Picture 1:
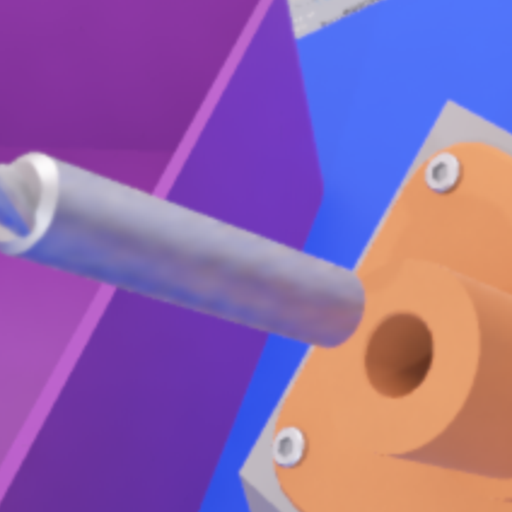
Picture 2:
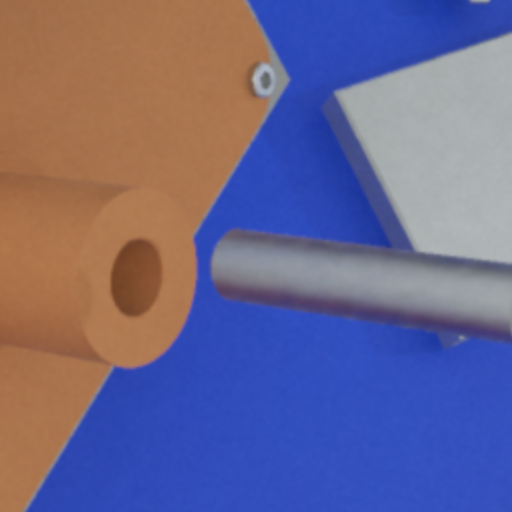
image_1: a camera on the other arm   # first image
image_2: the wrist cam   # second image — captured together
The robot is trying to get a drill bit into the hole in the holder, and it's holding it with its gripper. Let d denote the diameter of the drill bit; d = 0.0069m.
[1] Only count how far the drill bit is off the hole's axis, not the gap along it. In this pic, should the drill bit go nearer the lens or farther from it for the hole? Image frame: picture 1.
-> Farther
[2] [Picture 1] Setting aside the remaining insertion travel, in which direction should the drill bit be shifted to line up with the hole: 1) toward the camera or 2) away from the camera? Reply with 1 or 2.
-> 2
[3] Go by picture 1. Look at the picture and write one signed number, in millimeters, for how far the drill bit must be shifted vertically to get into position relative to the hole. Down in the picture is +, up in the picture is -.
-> +2 mm
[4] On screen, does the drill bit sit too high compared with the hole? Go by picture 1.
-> Yes
